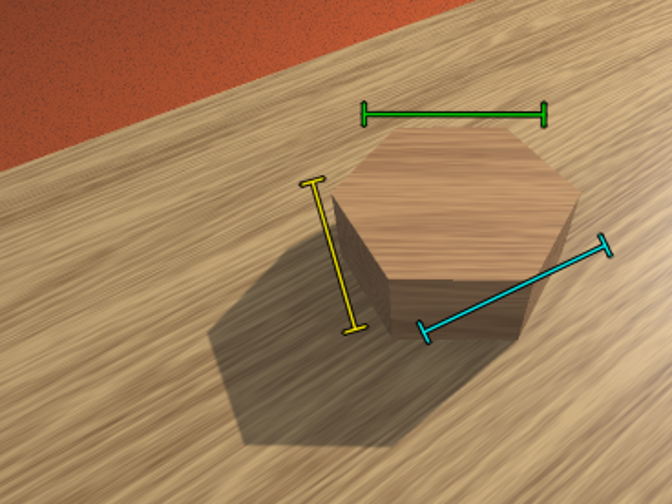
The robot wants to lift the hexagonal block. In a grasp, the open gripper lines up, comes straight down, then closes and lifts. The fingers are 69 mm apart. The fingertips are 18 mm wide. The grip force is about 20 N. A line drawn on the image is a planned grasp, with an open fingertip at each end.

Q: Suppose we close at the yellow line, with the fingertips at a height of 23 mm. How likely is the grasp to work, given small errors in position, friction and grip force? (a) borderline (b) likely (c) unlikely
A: c
